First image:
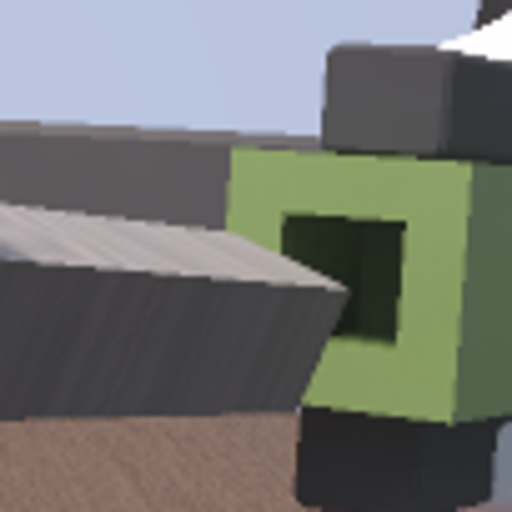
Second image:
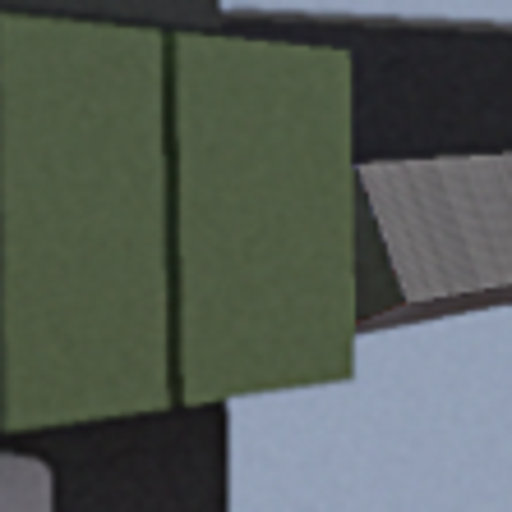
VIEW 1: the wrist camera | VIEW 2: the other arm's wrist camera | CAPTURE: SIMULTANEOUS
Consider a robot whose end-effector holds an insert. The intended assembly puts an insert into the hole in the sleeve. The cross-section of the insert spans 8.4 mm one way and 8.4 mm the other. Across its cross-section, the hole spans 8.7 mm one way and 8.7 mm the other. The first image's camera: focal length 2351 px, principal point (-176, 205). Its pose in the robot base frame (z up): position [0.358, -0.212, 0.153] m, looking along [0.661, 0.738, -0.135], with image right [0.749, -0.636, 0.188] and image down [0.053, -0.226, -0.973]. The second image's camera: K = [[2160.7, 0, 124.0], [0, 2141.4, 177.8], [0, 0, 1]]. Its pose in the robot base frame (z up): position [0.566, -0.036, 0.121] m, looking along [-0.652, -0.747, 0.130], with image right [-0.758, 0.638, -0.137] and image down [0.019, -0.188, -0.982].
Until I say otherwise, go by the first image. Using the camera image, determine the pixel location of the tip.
(267, 322)

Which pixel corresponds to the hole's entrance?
(338, 281)

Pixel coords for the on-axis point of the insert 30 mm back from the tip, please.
(30, 310)

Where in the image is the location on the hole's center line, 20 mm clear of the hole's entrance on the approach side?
(206, 284)

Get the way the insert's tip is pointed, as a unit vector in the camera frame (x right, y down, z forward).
[0.57, 0.06, 0.82]

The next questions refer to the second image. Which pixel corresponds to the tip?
(321, 258)

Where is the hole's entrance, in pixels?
(213, 218)

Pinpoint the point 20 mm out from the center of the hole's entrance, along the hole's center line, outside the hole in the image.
(394, 214)

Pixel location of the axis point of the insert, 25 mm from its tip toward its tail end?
(509, 232)

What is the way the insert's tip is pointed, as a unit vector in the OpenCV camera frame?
[-0.58, 0.04, -0.82]

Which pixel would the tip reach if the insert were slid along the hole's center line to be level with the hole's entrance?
(209, 264)

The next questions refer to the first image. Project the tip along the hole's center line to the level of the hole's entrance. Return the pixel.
(340, 318)

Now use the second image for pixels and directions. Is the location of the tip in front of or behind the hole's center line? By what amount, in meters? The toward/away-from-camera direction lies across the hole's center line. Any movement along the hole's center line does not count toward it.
0.000 m

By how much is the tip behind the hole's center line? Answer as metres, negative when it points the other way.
0.000

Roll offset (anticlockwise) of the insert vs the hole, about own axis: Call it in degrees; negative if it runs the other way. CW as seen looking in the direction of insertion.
-20

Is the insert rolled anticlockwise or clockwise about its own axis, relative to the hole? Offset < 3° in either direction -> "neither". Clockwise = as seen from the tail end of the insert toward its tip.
Clockwise

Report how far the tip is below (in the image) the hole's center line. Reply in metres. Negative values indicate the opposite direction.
+0.002

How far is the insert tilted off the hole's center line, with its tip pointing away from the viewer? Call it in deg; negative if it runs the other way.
0

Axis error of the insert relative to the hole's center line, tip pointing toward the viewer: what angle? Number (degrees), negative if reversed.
0

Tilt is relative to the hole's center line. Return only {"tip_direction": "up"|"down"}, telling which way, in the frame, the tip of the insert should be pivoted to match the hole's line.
{"tip_direction": "up"}

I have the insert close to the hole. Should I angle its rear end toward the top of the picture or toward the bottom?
Bottom

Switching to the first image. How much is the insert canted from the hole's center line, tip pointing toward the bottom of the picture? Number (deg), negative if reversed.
+2

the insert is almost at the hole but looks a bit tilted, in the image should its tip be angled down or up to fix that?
its tip should be angled up.
